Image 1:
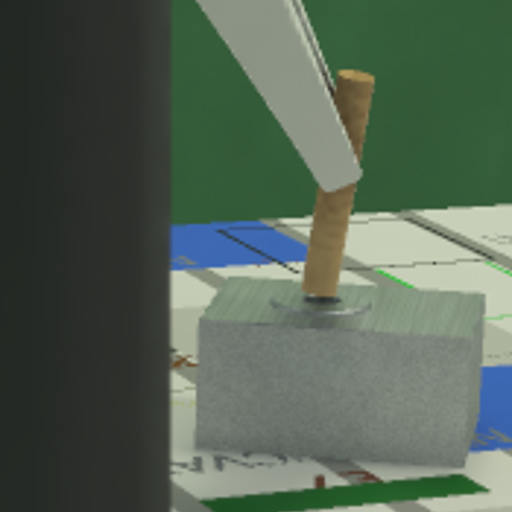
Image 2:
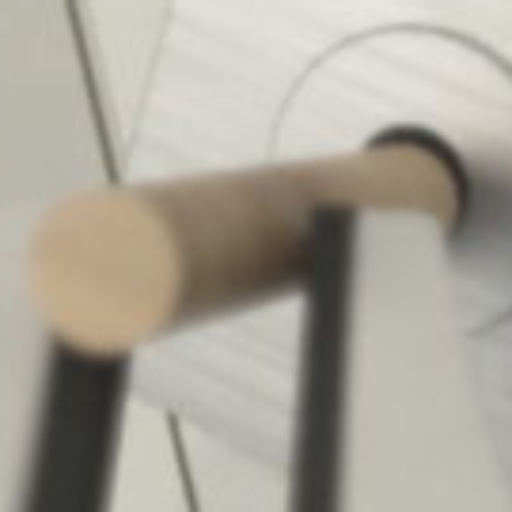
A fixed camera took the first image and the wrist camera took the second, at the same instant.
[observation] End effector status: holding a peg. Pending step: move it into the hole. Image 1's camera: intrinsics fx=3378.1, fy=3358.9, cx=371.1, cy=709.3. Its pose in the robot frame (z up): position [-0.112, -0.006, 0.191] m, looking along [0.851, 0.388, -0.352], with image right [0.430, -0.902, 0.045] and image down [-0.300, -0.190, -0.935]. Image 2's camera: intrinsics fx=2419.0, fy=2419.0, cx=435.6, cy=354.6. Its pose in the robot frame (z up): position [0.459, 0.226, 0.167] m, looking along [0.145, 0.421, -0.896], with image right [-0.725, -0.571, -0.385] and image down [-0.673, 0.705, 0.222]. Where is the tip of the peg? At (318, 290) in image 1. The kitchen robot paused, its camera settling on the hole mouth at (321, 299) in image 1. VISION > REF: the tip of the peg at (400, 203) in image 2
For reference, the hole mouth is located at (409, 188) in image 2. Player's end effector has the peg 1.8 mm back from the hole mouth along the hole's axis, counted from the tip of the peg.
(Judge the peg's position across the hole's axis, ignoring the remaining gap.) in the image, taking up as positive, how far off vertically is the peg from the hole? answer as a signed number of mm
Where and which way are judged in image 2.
-1 mm
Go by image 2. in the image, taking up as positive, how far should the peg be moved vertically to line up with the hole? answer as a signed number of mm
+1 mm
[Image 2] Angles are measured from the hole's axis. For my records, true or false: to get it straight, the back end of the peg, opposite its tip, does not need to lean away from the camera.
False
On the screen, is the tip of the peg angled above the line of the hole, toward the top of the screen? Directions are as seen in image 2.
No
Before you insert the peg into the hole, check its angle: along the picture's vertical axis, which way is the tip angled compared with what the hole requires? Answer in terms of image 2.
Down
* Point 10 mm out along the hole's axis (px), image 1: (323, 250)
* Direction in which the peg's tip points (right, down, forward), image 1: [-0.17, 0.89, 0.42]
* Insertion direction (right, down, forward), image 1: [-0.05, 0.93, 0.35]
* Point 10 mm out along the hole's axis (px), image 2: (343, 215)
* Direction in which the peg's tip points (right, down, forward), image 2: [0.28, -0.13, 0.95]
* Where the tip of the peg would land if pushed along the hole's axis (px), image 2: (412, 199)
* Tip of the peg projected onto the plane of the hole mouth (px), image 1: (318, 299)
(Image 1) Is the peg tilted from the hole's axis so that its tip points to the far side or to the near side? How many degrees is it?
Far side, 4.6°
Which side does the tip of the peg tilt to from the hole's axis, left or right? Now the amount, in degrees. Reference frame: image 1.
Left, 7.3°
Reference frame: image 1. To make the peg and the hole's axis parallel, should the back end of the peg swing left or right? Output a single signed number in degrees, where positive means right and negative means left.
-7.3
